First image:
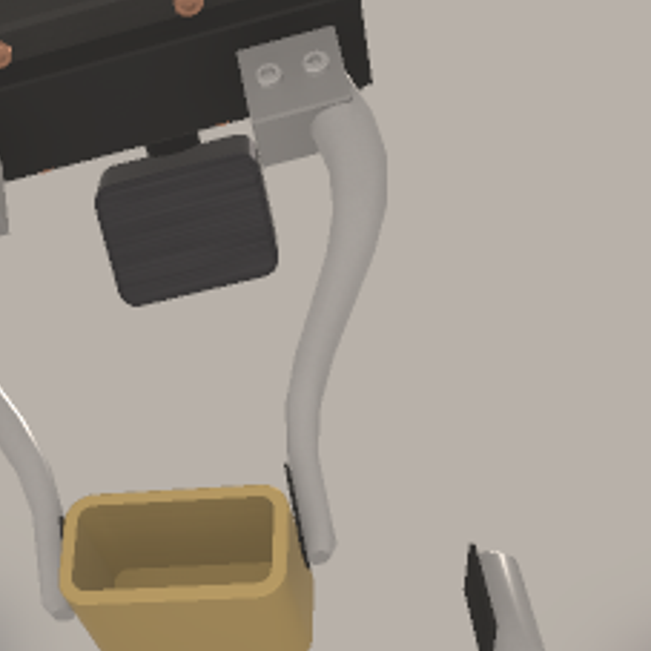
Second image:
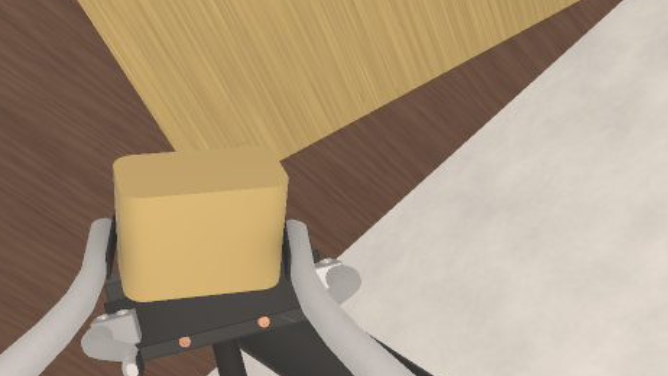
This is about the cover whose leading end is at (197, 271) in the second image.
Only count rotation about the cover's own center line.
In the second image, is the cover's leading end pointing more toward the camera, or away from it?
away
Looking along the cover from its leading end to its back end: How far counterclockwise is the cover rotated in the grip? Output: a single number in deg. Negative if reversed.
-11
